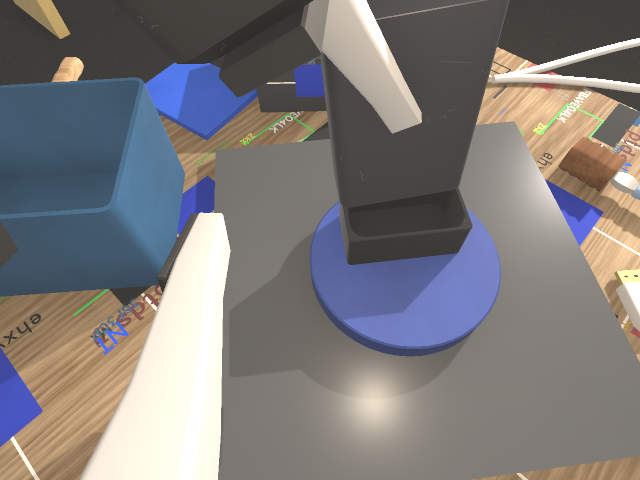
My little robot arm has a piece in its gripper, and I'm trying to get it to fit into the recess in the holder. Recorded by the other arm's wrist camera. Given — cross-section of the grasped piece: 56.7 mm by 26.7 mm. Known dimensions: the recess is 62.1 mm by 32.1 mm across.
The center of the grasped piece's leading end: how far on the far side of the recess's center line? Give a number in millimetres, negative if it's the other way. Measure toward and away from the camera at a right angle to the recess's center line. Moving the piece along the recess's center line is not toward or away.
-6
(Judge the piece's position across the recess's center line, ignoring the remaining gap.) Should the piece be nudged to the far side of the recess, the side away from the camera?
Yes
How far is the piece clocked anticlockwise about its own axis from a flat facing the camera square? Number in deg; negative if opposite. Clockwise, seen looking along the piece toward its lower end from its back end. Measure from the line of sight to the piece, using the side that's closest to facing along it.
16
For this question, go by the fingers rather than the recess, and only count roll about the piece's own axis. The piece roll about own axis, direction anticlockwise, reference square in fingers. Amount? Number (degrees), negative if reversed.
13
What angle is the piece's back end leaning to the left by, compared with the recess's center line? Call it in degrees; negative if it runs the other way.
5
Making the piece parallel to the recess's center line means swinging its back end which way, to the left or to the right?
right
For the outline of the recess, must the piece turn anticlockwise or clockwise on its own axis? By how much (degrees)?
1° clockwise
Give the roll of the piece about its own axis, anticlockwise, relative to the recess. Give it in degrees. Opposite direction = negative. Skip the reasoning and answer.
1
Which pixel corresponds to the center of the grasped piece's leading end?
[395, 177]
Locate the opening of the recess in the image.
[404, 207]
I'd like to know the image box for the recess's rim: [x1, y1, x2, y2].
[343, 179, 469, 238]
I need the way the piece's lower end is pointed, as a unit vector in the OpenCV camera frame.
[0.10, 0.53, 0.84]
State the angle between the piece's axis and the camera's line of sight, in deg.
42
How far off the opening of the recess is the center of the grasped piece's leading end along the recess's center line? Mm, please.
28 mm
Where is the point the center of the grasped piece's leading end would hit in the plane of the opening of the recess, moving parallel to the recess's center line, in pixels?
[388, 212]
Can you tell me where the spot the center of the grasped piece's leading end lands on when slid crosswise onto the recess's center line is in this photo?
[413, 172]
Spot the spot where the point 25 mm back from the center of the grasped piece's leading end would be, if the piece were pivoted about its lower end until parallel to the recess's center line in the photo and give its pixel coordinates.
[403, 138]
